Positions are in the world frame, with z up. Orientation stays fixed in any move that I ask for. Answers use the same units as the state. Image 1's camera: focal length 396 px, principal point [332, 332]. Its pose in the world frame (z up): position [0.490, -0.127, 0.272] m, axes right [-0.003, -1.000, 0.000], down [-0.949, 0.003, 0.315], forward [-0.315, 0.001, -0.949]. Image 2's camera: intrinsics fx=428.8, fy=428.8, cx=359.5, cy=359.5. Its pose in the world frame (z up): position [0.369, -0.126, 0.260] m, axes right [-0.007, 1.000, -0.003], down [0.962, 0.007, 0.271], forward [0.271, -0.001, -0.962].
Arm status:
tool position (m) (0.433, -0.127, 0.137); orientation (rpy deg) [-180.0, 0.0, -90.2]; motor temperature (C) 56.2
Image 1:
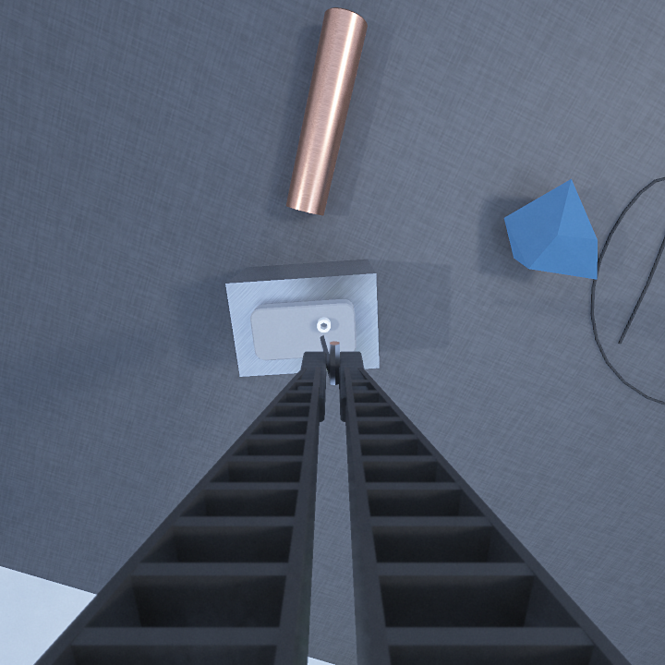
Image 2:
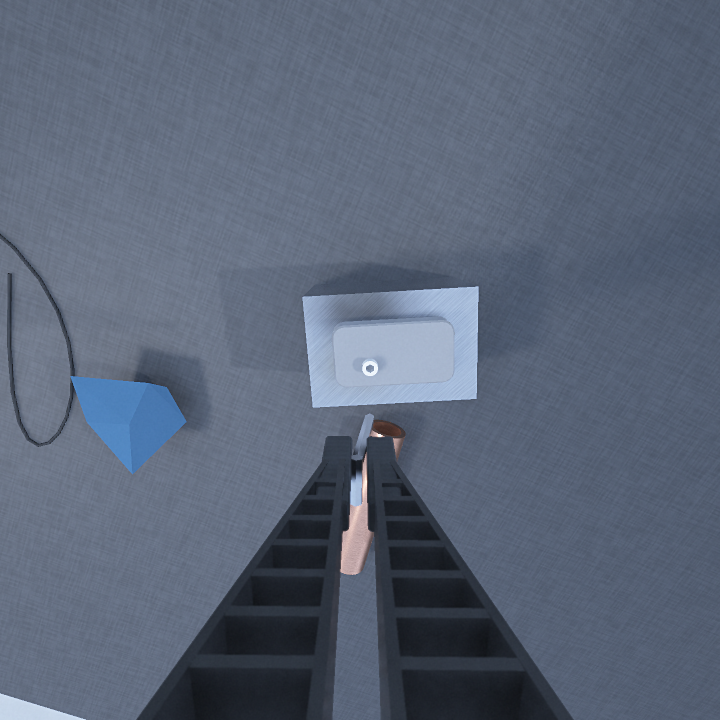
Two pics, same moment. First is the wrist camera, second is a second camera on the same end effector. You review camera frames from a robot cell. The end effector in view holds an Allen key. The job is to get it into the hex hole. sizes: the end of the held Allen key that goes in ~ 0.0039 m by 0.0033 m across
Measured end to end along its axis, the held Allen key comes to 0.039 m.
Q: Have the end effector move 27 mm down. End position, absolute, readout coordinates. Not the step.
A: (0.433, -0.127, 0.110)
